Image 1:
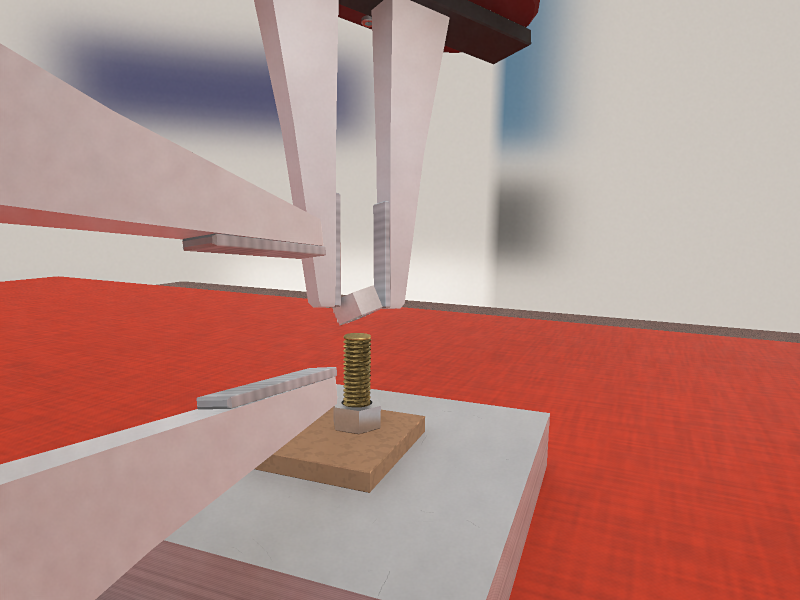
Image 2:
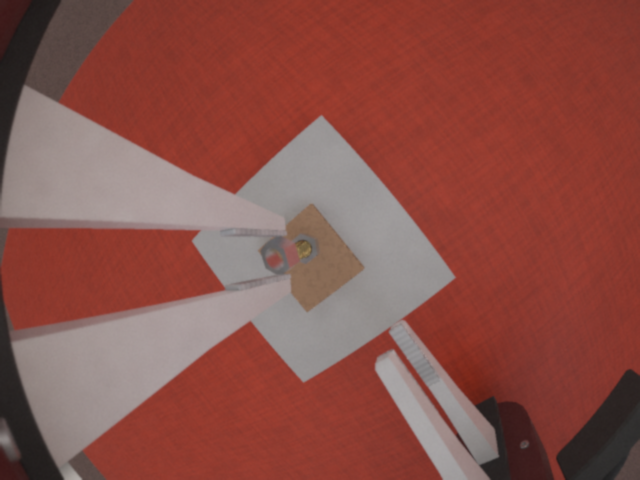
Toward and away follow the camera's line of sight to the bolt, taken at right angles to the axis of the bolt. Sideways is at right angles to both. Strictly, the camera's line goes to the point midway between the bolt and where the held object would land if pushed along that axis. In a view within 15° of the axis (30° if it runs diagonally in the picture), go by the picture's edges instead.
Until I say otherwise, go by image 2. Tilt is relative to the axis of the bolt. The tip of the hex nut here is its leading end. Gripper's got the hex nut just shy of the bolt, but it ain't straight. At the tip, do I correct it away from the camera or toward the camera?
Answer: Away
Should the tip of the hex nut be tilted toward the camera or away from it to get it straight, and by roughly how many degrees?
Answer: Away from the camera, 25°
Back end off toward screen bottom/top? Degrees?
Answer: Toward screen bottom, 7°
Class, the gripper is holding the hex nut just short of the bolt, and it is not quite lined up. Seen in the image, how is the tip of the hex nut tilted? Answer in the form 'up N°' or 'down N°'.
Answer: up 7°
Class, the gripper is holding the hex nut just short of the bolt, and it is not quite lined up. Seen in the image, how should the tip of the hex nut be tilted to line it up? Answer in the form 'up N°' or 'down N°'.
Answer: down 7°
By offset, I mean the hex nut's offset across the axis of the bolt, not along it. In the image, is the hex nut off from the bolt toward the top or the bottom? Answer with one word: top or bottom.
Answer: top
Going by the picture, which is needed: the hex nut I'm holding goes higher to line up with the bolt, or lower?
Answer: lower
